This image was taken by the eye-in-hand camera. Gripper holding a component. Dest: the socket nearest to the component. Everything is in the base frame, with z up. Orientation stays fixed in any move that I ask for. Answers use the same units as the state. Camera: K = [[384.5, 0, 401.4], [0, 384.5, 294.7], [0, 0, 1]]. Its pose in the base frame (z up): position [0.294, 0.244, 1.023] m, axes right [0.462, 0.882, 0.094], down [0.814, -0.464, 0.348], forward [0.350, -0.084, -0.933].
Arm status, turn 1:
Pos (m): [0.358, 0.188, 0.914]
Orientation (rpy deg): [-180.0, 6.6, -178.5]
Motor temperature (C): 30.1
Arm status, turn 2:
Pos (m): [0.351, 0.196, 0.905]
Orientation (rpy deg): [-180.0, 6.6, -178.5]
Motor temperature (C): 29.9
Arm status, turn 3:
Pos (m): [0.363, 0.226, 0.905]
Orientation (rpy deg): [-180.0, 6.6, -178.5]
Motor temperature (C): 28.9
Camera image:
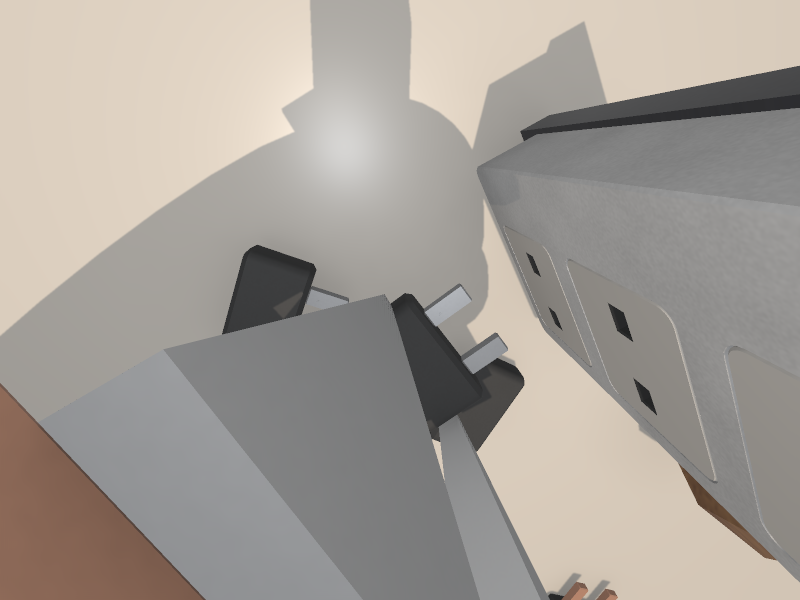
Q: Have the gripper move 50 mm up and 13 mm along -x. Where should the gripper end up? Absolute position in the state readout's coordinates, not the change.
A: [0.350, 0.226, 0.955]
